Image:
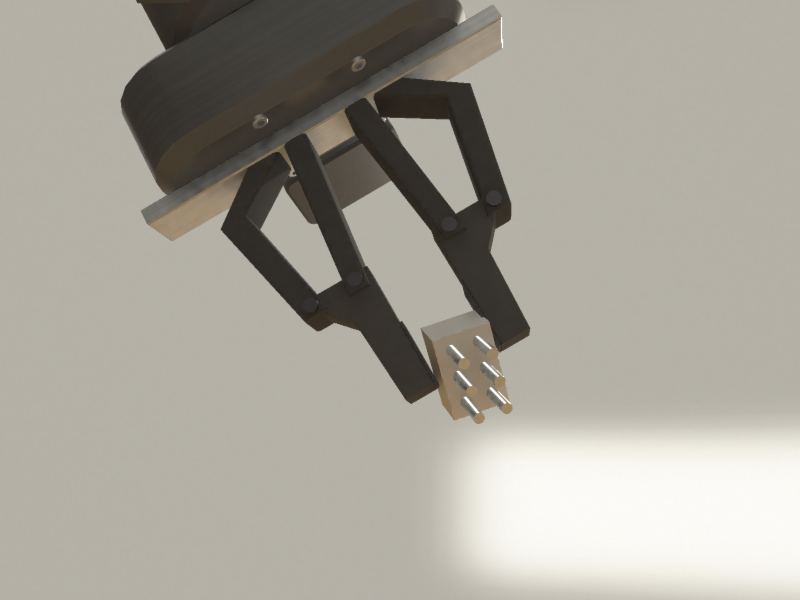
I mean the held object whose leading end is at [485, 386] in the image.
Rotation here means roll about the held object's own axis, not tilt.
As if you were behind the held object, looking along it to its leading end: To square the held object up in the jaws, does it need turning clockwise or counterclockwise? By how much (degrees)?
Clockwise, 14°
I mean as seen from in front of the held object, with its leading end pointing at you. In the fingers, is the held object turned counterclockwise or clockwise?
Clockwise
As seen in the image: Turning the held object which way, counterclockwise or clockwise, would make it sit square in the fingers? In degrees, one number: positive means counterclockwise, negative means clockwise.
14
